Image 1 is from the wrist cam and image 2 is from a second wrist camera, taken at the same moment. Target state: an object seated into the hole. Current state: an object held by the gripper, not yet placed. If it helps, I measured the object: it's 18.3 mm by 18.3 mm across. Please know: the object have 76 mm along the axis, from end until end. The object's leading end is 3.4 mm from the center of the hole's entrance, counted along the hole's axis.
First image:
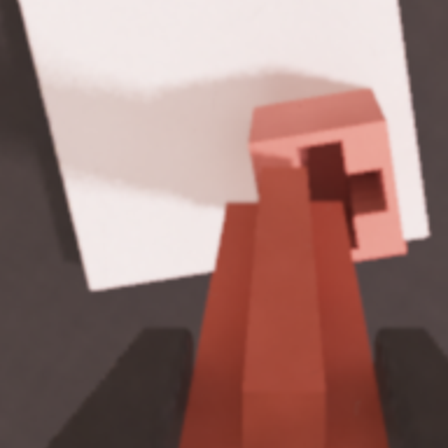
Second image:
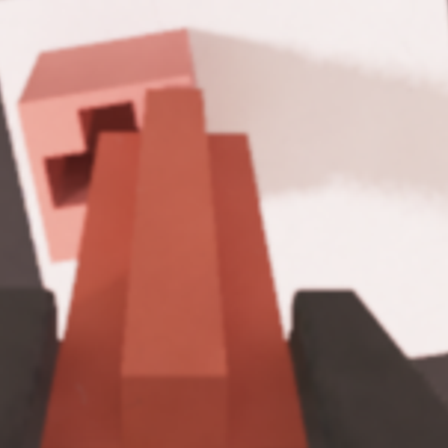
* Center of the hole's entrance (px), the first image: [328, 199]
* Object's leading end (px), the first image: [283, 223]
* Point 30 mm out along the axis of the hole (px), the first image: [337, 262]
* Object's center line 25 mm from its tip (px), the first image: [283, 279]
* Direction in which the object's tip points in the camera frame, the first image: [0.00, -0.30, 0.95]
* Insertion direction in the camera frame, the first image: [0.00, -0.30, 0.95]
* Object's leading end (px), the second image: [174, 158]
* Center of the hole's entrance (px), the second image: [118, 172]
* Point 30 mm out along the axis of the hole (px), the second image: [106, 261]
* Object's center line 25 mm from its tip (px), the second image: [174, 230]
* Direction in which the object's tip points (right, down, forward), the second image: [0.00, -0.30, 0.95]
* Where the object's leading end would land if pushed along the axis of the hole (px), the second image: [174, 150]
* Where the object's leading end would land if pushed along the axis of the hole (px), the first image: [283, 216]
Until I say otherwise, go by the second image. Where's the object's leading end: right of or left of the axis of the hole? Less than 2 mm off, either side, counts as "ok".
Right
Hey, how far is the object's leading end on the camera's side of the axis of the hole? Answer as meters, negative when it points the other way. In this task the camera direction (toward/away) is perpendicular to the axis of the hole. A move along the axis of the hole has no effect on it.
0.0034
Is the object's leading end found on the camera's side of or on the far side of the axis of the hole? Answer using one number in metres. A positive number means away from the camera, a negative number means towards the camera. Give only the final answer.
-0.0034
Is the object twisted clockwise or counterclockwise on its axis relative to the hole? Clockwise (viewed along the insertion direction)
Clockwise
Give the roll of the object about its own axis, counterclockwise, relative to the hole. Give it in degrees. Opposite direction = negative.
-10
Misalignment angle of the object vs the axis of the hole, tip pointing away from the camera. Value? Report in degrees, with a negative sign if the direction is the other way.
0
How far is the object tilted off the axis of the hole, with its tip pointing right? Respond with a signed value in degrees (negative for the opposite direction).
0
